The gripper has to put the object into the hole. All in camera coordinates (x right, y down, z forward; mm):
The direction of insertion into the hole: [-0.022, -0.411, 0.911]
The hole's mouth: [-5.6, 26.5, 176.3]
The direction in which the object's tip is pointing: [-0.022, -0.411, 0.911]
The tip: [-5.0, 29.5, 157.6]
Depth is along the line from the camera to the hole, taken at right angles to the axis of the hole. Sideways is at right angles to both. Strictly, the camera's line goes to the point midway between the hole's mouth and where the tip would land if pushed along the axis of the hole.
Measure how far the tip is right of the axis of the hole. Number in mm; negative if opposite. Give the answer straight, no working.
0
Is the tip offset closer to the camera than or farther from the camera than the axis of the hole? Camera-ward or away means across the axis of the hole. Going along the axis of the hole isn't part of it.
closer
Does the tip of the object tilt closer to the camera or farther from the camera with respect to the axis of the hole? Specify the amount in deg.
0°
